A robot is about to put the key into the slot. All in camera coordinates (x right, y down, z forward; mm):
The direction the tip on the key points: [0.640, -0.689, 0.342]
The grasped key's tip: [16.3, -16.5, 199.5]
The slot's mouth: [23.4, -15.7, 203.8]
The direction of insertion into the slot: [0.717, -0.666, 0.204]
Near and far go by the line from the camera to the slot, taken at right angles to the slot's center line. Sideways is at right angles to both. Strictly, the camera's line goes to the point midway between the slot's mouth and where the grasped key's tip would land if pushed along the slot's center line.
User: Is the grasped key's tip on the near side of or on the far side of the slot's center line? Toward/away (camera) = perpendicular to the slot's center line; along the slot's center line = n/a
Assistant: Near side
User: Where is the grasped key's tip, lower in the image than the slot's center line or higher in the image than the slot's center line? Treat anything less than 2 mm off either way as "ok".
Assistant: Higher
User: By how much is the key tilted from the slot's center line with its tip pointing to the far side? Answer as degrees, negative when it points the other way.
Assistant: 8
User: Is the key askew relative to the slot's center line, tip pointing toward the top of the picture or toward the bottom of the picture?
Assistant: Up
